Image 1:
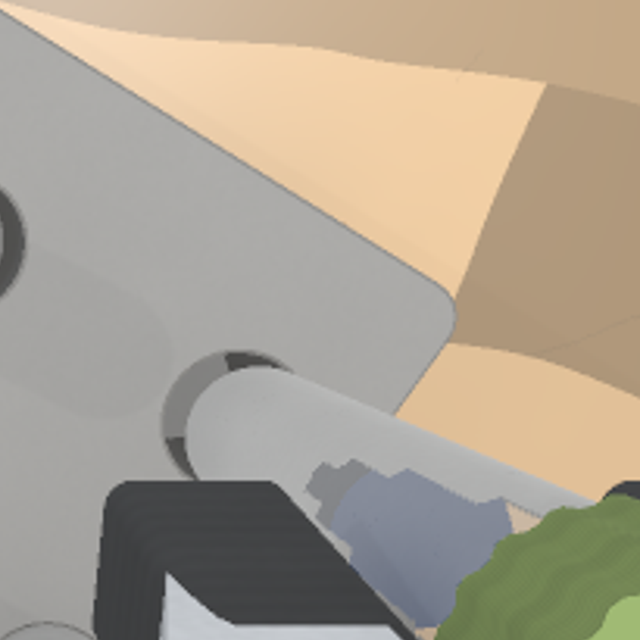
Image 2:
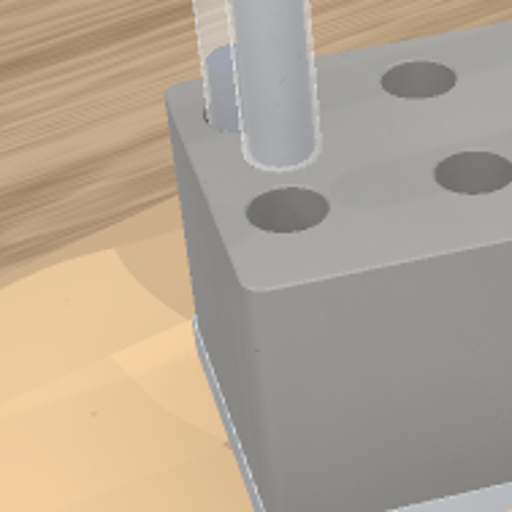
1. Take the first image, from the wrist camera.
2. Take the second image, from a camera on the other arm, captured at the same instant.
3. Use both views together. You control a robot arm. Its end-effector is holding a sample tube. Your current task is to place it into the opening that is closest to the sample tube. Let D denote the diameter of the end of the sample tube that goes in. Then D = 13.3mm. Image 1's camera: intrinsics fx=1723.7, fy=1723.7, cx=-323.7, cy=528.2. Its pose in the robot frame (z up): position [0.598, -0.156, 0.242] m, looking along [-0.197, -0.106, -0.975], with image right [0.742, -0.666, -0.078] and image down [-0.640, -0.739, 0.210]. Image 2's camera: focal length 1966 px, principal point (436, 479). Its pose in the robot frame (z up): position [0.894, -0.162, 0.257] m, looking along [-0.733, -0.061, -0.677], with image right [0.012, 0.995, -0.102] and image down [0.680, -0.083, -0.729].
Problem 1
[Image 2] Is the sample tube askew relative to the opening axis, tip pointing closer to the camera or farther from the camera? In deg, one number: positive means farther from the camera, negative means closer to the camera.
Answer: 0
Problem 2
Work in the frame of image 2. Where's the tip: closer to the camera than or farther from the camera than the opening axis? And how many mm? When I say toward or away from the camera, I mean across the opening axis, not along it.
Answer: 0.0 mm
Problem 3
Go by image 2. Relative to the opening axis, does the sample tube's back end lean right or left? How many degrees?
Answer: 0°
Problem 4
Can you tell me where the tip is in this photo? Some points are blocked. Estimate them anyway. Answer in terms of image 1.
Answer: (254, 434)
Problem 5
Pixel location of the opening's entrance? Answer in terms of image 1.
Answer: (236, 422)
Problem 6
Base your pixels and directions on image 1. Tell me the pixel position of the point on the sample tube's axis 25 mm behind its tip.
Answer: (311, 471)
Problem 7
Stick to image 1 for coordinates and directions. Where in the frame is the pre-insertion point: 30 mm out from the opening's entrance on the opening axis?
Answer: (298, 462)
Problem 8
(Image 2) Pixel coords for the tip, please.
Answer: (282, 155)
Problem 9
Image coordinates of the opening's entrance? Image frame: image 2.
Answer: (287, 208)
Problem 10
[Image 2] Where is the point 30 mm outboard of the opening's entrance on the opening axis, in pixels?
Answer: (272, 53)
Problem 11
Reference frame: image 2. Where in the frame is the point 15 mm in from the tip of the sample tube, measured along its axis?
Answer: (275, 76)
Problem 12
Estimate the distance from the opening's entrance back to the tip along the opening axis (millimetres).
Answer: 10.7
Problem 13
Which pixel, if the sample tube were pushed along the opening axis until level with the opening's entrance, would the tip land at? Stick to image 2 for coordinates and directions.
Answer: (288, 207)
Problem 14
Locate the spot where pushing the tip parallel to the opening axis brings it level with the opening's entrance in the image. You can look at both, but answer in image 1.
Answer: (235, 422)
